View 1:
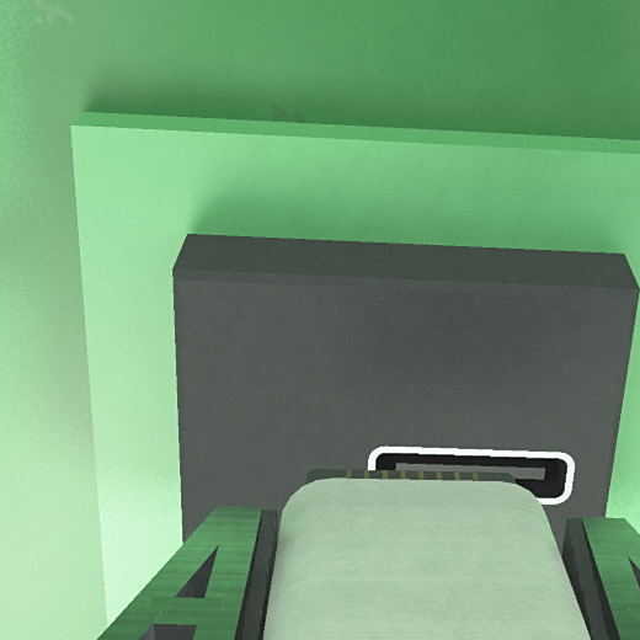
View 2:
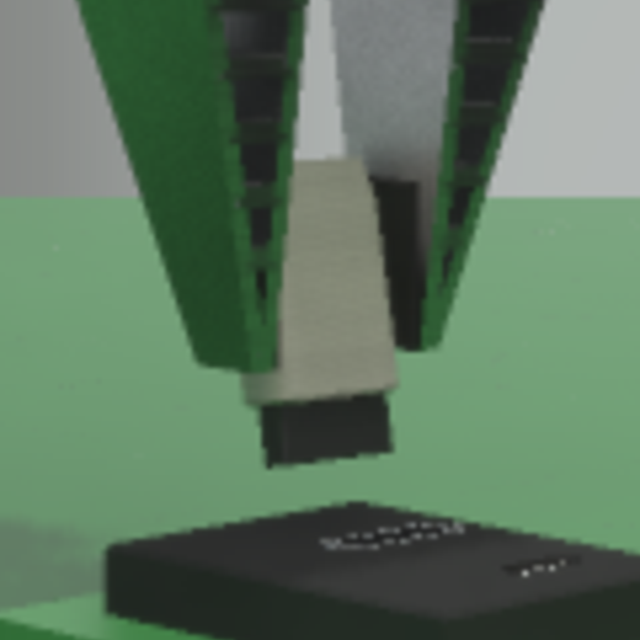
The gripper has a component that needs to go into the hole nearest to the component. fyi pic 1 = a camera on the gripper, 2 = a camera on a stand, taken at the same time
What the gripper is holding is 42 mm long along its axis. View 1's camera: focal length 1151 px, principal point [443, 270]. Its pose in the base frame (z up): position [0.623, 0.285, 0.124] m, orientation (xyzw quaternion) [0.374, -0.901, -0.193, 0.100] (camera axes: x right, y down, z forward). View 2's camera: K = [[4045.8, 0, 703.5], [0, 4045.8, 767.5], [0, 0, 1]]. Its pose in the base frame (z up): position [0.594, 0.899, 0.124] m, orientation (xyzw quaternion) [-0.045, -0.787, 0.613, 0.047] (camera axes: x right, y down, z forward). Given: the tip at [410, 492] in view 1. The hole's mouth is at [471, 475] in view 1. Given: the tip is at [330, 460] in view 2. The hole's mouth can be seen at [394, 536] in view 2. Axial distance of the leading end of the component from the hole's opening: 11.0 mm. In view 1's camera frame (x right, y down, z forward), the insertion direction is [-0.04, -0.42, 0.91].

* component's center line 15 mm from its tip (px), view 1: [417, 562]
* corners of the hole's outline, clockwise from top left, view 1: [375, 451], [569, 458], [563, 498], [373, 492]
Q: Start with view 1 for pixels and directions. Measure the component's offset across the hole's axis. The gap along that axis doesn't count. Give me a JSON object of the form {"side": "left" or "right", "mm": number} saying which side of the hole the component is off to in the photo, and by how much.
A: {"side": "left", "mm": 7}
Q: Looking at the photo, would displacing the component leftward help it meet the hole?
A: No
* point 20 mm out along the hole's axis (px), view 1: [482, 593]
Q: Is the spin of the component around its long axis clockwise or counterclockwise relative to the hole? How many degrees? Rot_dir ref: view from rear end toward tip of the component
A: 0°
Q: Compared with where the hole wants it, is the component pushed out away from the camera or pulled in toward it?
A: Pulled in
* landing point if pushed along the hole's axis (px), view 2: [330, 537]
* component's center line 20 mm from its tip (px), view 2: [312, 318]
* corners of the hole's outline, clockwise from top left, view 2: [324, 543], [434, 523], [462, 528], [352, 549]
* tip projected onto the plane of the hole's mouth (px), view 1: [409, 433]
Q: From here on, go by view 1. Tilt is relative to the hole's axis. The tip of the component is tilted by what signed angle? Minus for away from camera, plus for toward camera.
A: -11°
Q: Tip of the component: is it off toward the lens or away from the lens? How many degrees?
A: Away from the lens, 11°
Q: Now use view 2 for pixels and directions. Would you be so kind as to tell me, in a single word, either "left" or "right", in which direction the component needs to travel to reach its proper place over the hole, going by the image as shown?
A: right
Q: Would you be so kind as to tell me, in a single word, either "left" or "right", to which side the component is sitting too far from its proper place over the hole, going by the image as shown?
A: left
